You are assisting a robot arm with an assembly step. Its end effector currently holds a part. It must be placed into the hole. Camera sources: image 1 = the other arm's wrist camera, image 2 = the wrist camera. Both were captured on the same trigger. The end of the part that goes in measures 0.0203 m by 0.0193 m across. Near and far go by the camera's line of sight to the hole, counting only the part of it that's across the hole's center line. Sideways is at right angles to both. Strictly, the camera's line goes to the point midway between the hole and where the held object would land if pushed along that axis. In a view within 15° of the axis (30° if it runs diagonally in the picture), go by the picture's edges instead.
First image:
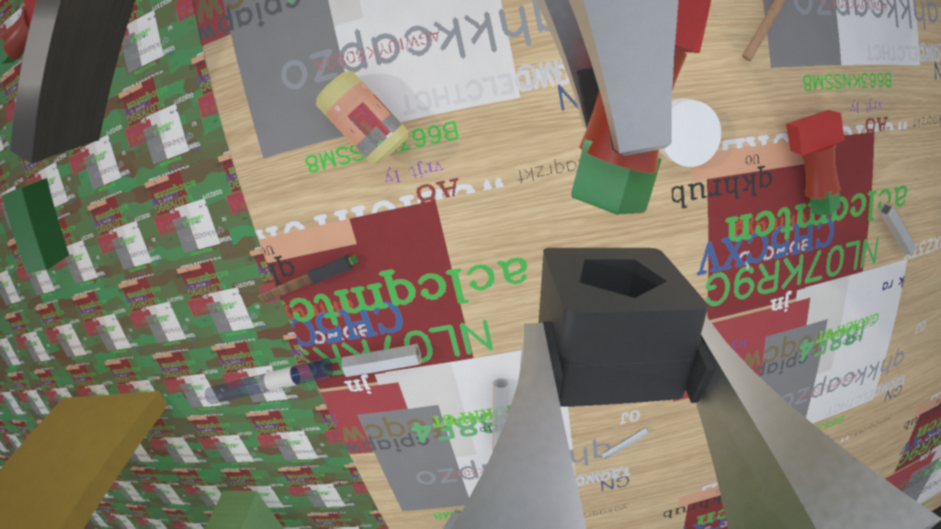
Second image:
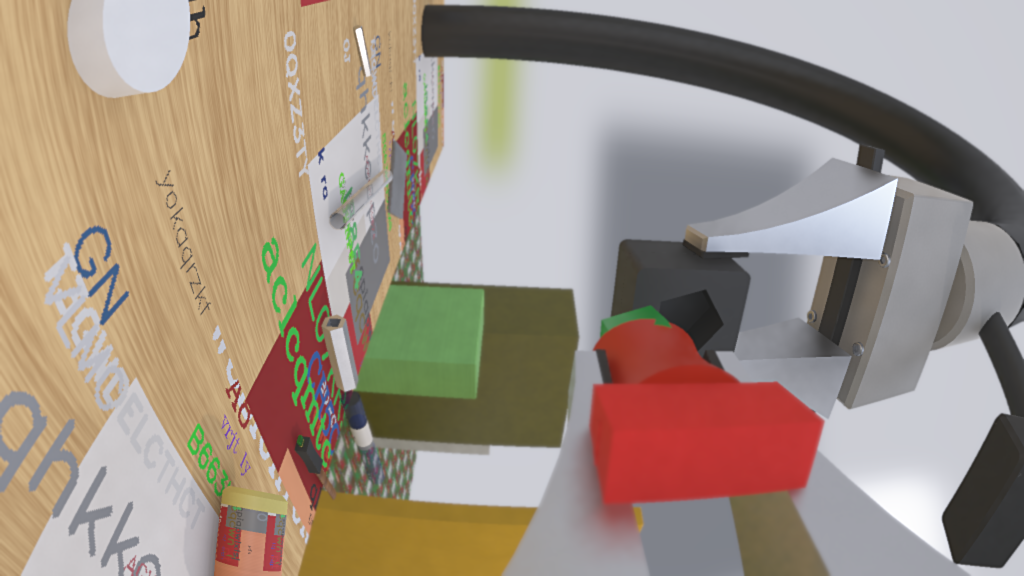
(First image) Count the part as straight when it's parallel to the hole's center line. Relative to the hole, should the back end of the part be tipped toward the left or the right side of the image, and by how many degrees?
Toward the left side, 10 degrees
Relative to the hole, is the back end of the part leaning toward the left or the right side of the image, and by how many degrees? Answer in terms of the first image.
Toward the right side, 10 degrees
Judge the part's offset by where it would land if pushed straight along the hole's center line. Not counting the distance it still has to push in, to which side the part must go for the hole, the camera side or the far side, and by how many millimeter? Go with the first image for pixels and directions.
To the camera side, 17 mm.
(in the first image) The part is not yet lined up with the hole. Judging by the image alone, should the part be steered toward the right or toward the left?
Toward the right
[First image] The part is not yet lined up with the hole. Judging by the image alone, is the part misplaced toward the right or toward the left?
Toward the left
